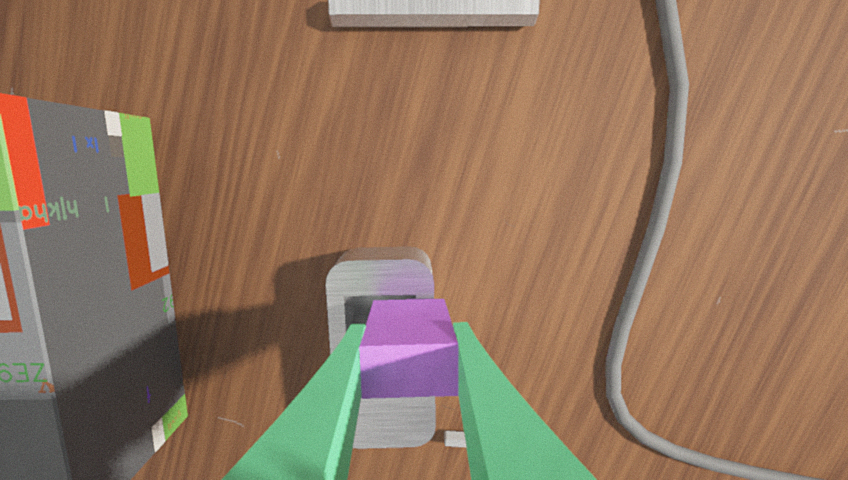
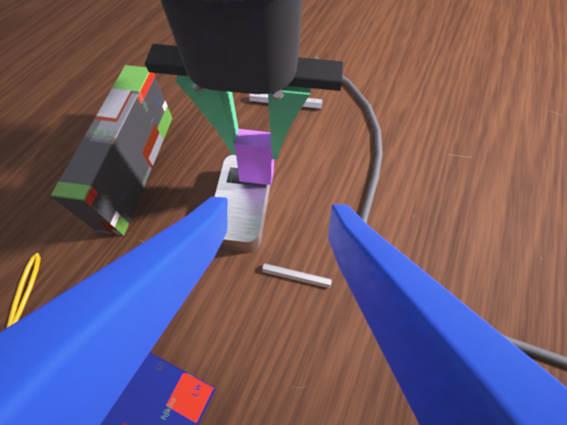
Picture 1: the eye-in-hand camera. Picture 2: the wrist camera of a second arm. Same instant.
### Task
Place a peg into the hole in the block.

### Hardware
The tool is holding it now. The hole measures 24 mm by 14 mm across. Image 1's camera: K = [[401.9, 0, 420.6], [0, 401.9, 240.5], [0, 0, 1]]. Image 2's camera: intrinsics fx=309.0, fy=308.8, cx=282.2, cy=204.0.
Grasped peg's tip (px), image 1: (409, 318)
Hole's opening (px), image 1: (380, 315)
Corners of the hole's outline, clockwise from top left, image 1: (343, 296), (415, 294), (416, 333), (345, 335)
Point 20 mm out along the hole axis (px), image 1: (374, 341)
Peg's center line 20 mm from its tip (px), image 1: (409, 341)
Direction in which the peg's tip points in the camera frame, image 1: [-0.03, -0.13, 0.99]
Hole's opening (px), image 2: (244, 176)
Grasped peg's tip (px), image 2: (256, 176)
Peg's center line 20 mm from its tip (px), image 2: (255, 158)
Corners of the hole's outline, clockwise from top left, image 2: (229, 167), (261, 170), (258, 186), (226, 182)
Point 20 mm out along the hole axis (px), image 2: (241, 160)
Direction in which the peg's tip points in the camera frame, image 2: [-0.04, 0.53, 0.85]
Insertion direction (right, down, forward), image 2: [-0.02, 0.48, 0.88]
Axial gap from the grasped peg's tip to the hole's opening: 3.0 mm
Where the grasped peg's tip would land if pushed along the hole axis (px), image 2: (257, 178)
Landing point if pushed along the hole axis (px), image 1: (409, 315)

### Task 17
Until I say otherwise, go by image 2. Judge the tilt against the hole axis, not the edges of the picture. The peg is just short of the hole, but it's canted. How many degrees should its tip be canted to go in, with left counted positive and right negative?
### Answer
-2°

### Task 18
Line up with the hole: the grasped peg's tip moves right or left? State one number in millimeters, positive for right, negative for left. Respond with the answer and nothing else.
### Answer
-9.2

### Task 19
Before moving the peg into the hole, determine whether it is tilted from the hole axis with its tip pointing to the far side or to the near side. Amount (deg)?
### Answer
3 degrees to the near side

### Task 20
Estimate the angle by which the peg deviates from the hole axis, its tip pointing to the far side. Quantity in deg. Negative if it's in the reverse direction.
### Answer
-3

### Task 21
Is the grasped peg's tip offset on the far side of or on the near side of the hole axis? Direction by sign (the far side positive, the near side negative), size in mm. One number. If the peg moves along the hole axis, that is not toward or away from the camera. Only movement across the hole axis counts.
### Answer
-3.0

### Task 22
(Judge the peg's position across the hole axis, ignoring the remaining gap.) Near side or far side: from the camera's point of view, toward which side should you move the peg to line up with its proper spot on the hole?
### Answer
Far side

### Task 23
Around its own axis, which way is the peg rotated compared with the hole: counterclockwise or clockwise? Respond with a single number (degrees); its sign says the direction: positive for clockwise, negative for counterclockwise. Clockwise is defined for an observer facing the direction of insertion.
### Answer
0

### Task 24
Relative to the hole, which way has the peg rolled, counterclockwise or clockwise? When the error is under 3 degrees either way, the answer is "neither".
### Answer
neither
